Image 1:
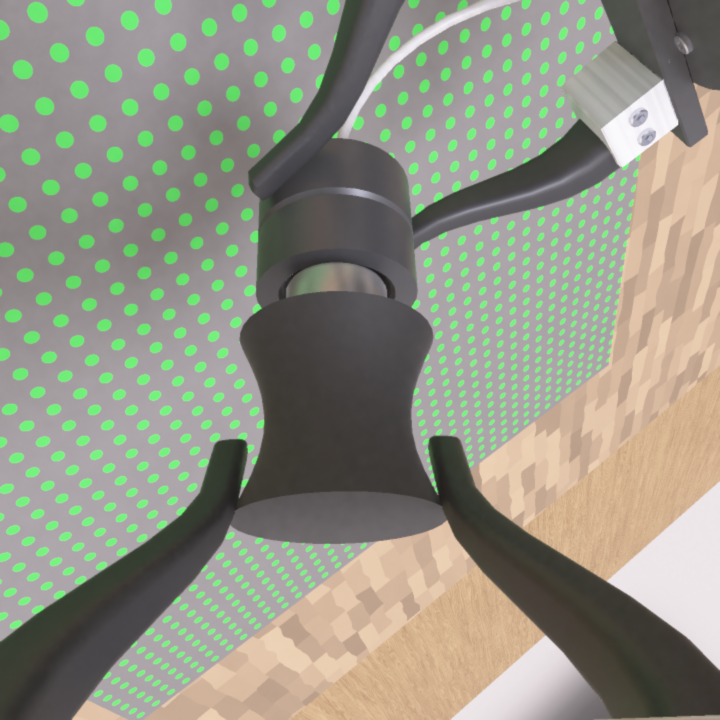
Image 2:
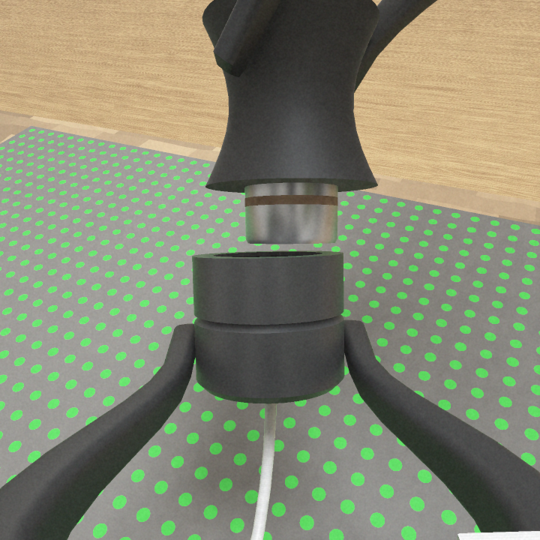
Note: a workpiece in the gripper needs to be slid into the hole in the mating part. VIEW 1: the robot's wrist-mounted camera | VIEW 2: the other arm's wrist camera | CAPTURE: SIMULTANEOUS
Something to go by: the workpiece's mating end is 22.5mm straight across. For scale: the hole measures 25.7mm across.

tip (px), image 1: [336, 290]
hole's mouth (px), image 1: [337, 296]
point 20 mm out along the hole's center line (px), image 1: [339, 372]
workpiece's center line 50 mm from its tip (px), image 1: [339, 510]
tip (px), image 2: [291, 242]
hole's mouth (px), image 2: [267, 254]
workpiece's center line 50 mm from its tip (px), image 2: [290, 32]
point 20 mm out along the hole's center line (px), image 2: [266, 174]
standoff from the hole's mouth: 2.8 mm
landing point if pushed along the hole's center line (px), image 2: [291, 254]
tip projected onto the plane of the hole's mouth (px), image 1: [336, 279]

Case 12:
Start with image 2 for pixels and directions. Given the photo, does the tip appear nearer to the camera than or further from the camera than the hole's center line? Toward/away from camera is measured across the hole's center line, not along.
nearer

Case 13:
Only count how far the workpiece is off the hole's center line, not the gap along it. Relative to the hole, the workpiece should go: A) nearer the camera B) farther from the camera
B

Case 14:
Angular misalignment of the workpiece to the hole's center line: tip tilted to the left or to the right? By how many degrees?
left, 1°

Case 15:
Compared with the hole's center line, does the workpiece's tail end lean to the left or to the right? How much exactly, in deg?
right, 1°

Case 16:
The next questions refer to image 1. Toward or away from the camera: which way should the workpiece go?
Away from the camera
